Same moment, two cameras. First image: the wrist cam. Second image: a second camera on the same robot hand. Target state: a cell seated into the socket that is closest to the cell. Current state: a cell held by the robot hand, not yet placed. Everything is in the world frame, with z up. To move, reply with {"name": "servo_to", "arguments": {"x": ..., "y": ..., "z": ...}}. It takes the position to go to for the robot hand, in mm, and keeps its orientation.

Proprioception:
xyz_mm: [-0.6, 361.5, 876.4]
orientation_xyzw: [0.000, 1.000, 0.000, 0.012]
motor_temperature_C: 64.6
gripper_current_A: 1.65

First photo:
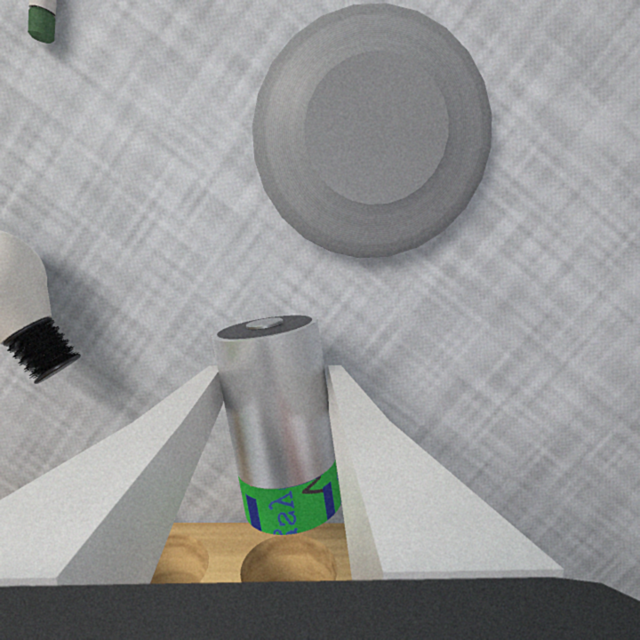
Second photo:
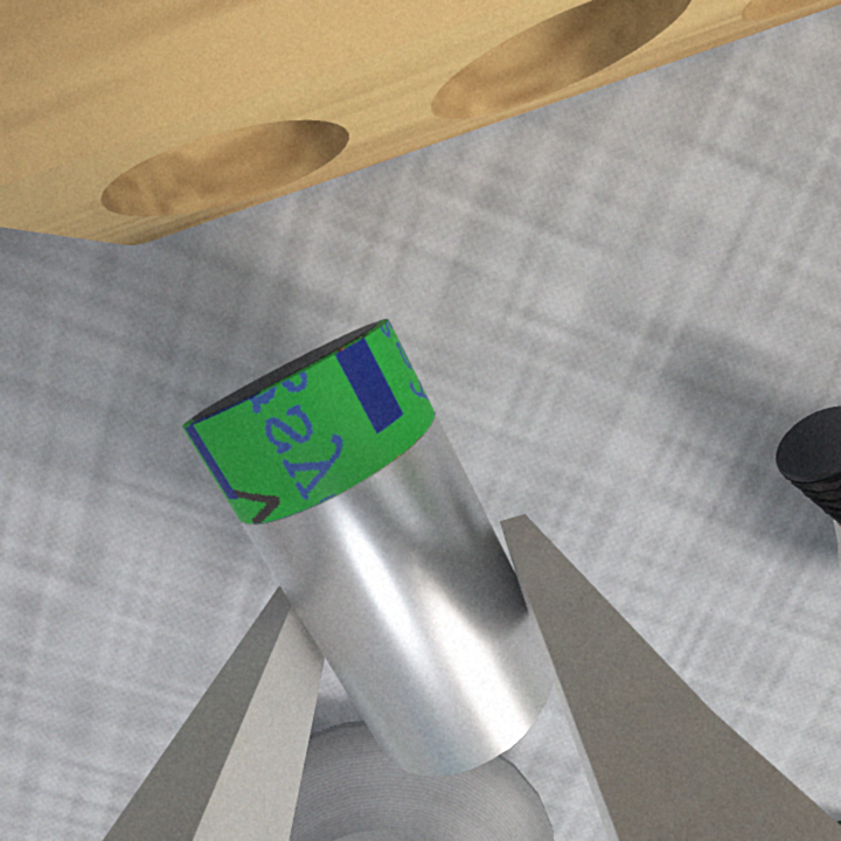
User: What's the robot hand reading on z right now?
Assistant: 876.4

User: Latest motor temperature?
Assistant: 64.6 C
